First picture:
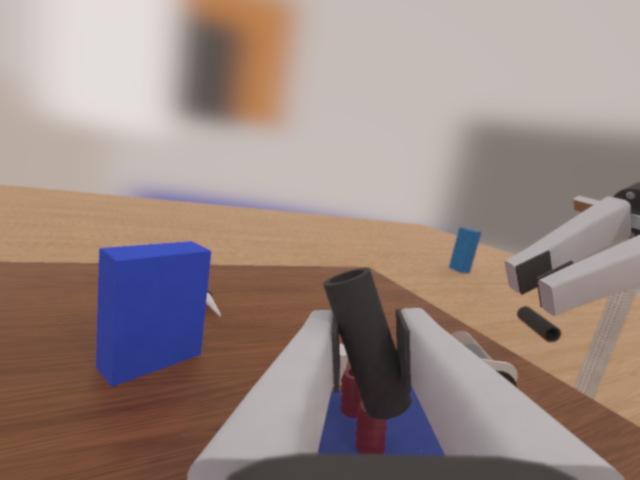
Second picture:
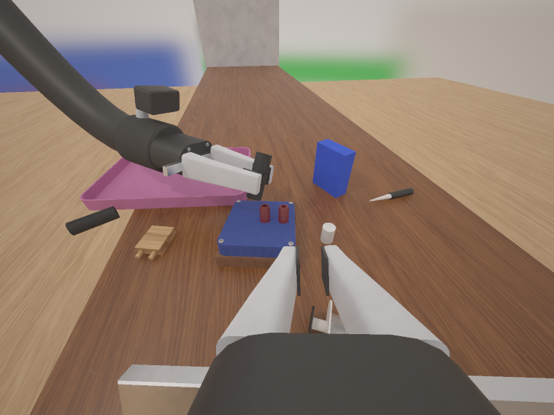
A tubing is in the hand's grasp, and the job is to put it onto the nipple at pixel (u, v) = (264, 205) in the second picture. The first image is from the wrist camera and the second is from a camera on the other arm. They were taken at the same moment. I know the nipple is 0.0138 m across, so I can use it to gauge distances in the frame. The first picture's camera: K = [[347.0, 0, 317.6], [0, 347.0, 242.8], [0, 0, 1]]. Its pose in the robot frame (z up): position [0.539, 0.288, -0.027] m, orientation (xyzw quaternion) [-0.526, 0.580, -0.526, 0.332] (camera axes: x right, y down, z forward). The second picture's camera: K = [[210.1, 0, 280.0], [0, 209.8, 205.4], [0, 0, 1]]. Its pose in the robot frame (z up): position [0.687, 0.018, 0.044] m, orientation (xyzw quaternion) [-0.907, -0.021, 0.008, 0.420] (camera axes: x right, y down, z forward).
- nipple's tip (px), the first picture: (372, 405)
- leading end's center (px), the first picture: (388, 404)
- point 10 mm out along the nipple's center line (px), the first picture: (373, 386)
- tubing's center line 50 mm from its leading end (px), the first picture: (349, 287)
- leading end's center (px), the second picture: (253, 198)
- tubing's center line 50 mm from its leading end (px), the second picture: (263, 157)
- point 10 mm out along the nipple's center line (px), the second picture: (264, 198)
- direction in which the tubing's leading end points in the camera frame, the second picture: [-0.26, 0.93, 0.25]
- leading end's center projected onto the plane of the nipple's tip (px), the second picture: (254, 205)
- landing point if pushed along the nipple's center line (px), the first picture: (386, 427)
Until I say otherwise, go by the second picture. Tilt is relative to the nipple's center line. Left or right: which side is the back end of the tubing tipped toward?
Right
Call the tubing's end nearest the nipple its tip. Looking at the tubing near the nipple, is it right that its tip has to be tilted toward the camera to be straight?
No
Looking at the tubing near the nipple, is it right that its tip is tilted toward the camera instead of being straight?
Yes
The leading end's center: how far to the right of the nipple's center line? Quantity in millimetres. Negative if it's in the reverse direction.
-13.0
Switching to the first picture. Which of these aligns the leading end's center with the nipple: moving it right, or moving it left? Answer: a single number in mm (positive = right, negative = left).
-6.5
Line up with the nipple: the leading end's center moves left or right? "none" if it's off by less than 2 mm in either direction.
left
